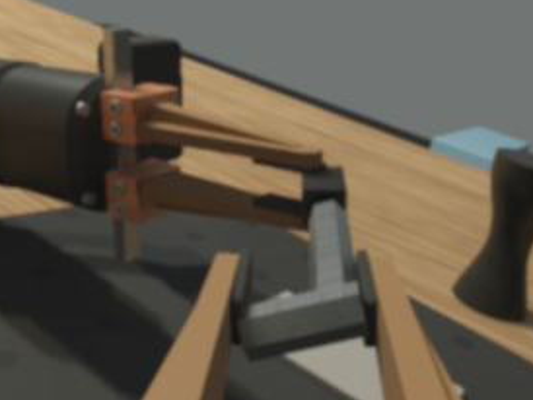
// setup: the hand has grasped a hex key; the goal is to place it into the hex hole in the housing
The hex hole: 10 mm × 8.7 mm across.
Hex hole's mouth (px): (324, 208)
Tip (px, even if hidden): (328, 217)
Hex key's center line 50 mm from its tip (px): (337, 317)
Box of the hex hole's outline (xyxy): [307, 194, 340, 223]
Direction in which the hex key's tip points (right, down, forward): [0.03, -0.22, 0.97]
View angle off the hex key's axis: 21°
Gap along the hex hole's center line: 26.8 mm
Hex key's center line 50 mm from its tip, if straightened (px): (337, 317)
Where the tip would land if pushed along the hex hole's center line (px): (325, 184)
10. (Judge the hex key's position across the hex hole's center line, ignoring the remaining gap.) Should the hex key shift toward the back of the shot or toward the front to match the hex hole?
Toward the back
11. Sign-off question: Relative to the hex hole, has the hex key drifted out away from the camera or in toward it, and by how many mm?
In toward the camera, 7.4 mm
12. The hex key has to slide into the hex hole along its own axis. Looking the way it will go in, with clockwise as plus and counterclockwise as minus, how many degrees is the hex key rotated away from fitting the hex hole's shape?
-15°
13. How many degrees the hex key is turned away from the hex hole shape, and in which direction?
15° counterclockwise
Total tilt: 0°
